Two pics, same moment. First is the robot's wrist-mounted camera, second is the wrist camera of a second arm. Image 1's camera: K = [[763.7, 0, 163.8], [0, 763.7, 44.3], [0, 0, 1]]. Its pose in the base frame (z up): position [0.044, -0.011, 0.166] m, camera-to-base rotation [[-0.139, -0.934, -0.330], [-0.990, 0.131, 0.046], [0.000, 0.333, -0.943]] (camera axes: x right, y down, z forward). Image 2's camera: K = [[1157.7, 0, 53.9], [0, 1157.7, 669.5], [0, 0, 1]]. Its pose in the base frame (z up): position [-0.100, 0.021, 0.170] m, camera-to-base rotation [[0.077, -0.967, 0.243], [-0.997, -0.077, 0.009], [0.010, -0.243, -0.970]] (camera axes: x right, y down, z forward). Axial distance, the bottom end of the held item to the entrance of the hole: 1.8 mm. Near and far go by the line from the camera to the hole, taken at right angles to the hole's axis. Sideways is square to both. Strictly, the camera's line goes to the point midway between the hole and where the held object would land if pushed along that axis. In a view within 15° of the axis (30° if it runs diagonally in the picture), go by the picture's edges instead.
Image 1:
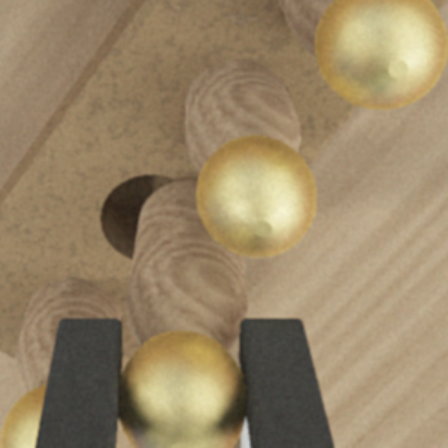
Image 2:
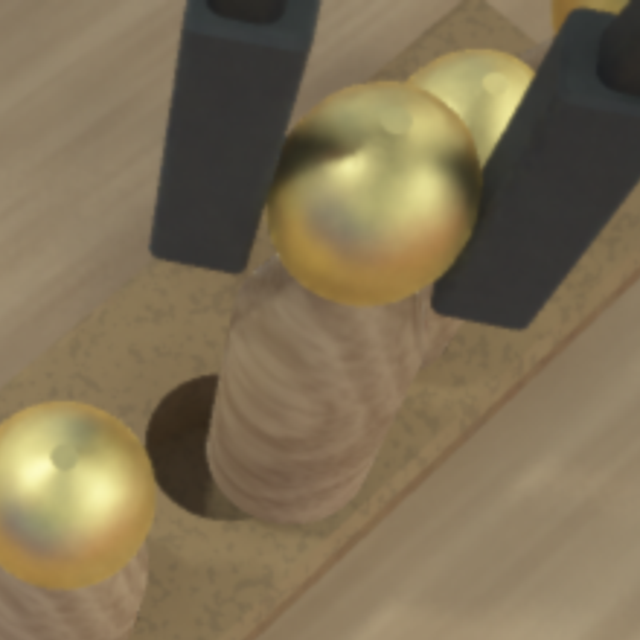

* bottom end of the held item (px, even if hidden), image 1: [190, 224]
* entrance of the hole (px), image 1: [151, 219]
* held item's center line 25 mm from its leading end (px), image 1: [186, 304]
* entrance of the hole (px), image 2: [224, 446]
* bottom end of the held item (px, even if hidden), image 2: [287, 452]
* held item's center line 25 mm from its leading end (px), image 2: [325, 336]
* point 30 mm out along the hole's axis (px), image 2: [270, 316]
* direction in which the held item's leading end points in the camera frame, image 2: [0.04, 0.29, 0.96]
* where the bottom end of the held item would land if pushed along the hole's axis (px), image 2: [284, 458]
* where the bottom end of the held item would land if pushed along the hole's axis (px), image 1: [189, 219]
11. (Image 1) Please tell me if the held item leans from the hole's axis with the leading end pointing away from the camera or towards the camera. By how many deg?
2.4° away
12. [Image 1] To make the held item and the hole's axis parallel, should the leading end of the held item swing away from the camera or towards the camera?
towards
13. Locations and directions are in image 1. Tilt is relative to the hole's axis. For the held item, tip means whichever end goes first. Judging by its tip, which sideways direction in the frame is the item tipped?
Right
